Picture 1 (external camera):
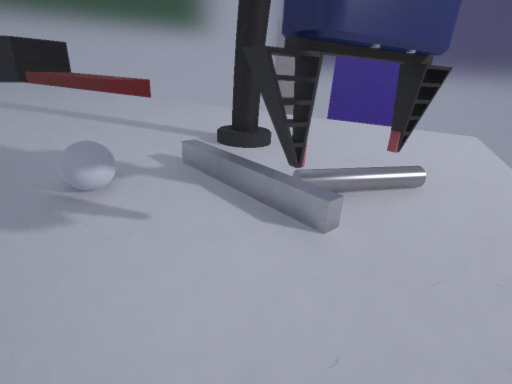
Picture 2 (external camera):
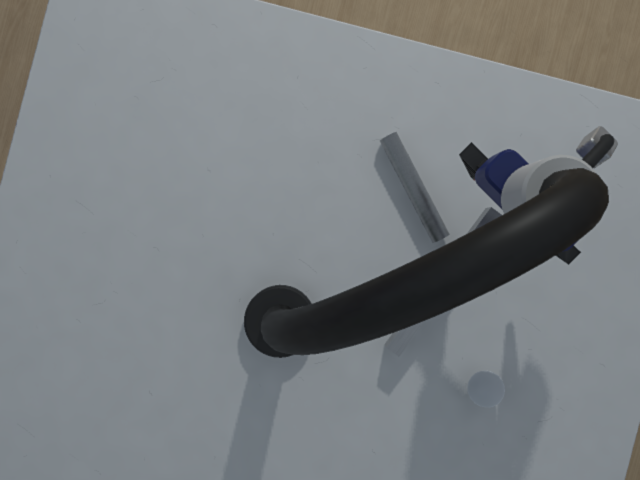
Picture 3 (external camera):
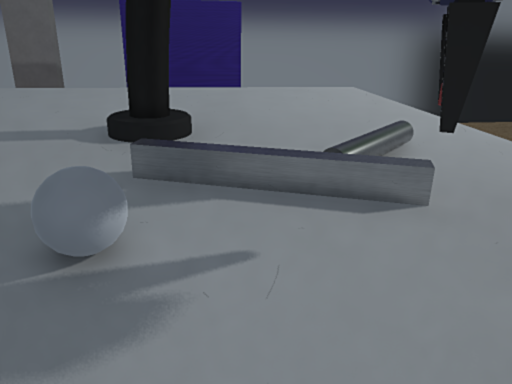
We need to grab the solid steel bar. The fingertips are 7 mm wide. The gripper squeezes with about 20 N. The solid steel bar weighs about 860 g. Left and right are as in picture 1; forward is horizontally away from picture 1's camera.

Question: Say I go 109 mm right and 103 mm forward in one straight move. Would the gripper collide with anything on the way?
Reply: No
